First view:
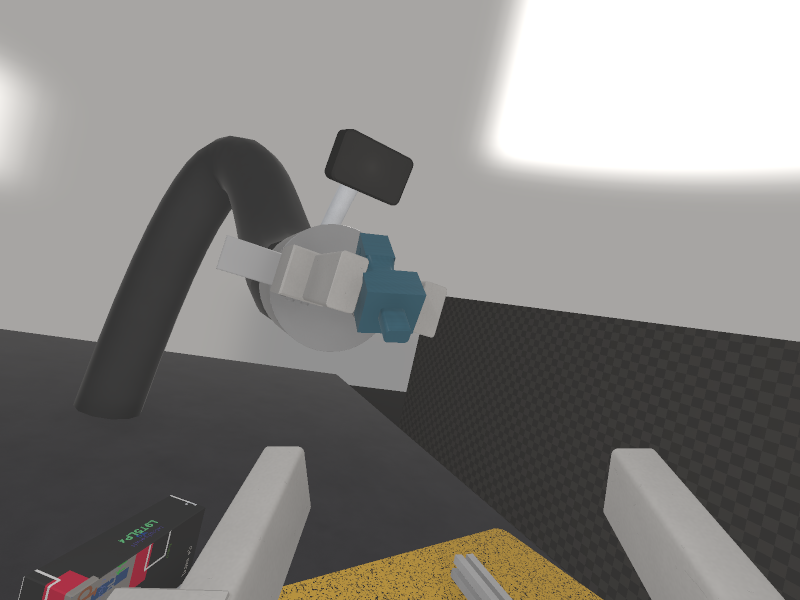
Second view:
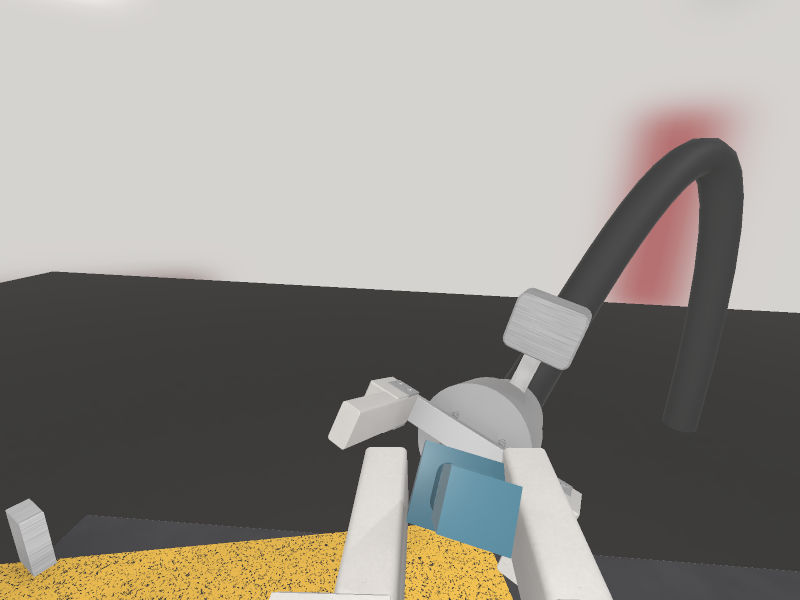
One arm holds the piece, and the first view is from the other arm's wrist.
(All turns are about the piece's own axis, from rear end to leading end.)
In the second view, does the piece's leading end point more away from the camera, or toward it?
away
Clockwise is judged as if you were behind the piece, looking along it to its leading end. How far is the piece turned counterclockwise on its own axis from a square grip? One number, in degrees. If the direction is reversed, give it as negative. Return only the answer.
-16
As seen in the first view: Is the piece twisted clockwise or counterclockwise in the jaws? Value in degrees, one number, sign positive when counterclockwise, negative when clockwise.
16
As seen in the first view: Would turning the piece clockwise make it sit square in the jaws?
yes
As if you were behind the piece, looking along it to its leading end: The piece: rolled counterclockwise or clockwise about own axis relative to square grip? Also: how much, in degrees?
16 deg clockwise
